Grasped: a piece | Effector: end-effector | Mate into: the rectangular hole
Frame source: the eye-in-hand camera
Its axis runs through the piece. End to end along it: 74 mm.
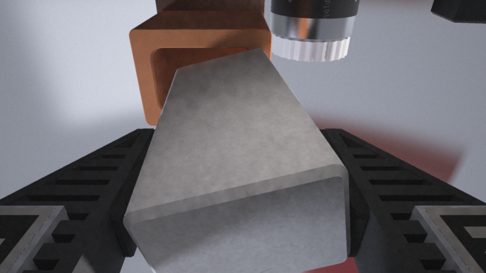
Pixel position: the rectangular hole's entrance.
(203, 82)
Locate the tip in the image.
(225, 84)
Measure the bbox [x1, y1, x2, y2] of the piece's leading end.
[178, 50, 269, 116]
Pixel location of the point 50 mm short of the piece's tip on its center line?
(235, 159)
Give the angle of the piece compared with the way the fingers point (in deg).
6°
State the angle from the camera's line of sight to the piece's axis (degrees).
20°
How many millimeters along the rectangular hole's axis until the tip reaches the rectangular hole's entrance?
2.3 mm
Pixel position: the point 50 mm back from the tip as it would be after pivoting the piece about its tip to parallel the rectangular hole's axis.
(216, 165)
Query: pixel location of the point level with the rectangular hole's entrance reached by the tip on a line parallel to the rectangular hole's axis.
(225, 82)
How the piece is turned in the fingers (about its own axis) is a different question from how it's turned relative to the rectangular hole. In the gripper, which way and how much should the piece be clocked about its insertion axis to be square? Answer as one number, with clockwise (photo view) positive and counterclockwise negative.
13°
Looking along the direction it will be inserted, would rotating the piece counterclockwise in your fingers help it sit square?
No
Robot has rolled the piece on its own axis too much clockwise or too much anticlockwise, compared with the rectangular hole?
anticlockwise
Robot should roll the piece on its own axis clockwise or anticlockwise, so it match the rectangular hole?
clockwise
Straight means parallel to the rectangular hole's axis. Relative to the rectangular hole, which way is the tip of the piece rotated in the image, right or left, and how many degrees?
Left, 5 degrees
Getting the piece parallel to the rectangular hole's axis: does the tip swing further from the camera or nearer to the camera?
Nearer
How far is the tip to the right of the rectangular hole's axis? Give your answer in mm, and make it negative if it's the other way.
8.5
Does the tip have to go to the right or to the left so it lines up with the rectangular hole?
Left
